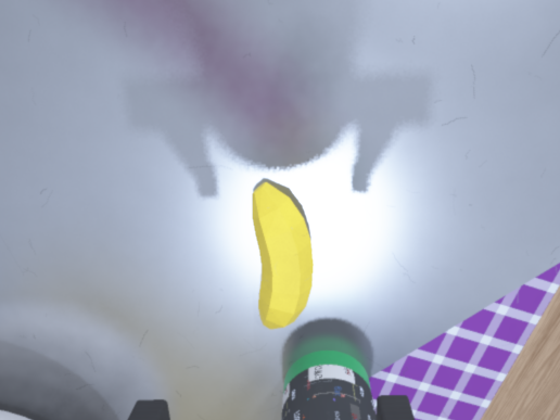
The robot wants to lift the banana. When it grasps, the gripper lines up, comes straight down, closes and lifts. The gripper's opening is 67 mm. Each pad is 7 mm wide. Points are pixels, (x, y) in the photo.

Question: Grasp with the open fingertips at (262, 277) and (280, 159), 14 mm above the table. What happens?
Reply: A finger hits the banana on the way in.
